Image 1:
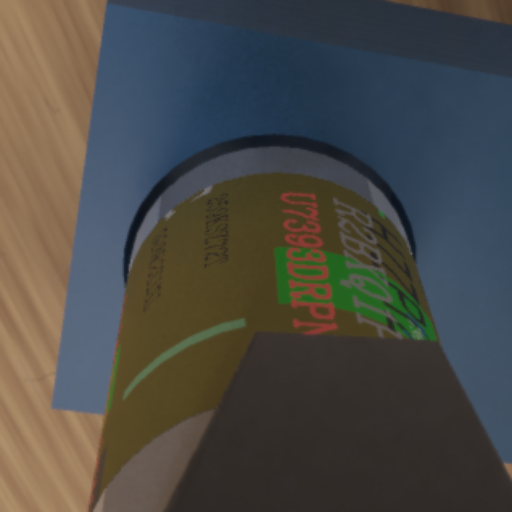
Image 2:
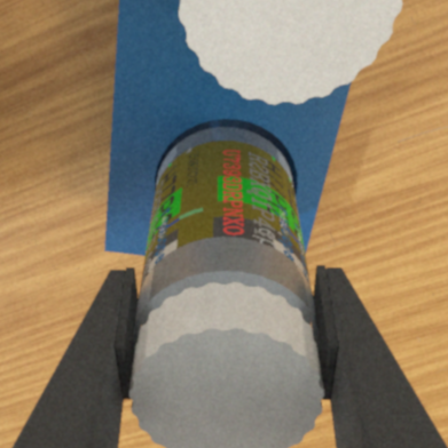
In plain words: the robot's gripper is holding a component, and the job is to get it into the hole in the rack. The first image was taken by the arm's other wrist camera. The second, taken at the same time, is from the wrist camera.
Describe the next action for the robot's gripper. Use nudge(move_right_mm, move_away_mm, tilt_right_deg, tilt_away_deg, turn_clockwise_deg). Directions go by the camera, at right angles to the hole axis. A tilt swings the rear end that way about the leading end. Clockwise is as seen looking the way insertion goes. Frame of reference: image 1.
nudge(0.0, 0.4, 0, 0, 0)
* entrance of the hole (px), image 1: (271, 270)
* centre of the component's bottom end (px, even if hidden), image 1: (271, 268)
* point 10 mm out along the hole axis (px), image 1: (274, 312)
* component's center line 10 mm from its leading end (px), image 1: (274, 309)
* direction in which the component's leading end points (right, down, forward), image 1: [-0.10, -0.41, 0.91]
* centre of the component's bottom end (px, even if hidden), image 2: (223, 186)
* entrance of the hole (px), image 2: (225, 186)
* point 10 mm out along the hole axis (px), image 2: (225, 206)
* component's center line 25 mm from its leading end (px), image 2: (224, 239)
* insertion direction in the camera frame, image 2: [0.05, -0.59, 0.80]
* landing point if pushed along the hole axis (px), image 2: (223, 186)
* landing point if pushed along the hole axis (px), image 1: (271, 267)
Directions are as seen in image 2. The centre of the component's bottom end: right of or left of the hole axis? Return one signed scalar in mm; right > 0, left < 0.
0
